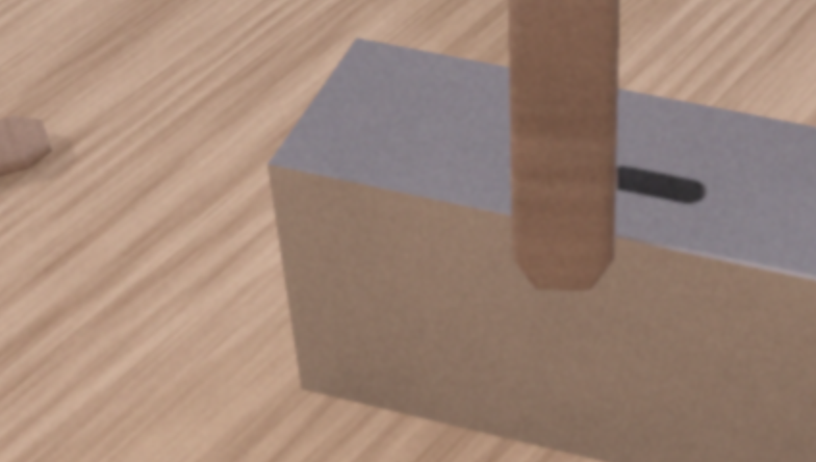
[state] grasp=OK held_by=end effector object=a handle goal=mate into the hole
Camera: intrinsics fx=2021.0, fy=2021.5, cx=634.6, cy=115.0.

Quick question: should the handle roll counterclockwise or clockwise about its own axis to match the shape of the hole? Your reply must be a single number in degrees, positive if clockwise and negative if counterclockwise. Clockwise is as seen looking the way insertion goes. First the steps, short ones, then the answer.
Across its leading end, its midline runs from [532, 284] to [593, 285]
Matched to the hole, that would run from [534, 278] to [592, 290]
So it's rolled about 18° counterclockwise
=> 18
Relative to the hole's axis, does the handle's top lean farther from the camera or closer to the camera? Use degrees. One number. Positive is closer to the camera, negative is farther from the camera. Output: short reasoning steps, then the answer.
If it were straight, the handle would be seen about 46° from end-on
It's seen about 53° from end-on
Its top leans 53 - 46 = 7° farther from the camera, so its leading end points closer to the camera
=> -7
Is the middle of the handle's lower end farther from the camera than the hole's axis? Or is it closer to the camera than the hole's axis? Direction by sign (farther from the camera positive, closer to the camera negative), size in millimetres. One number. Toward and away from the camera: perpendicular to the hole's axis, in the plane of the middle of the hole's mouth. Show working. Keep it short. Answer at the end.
Leading end at [563, 284], hole at [655, 184]
Gap along the axis ≈ 0.9 mm
Pushed straight in, it lands at [563, 290]
Its miss has a component of 104.1 px closer to the camera
Scale that way ≈ 5.78 px/mm
Offset = 104.1 / 5.78 = 18.0 mm
=> -18.0
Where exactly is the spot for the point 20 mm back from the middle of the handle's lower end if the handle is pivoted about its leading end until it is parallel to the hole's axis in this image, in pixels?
[558, 148]
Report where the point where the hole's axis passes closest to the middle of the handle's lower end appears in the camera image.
[655, 179]
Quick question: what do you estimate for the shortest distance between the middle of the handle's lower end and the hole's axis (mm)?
21.1
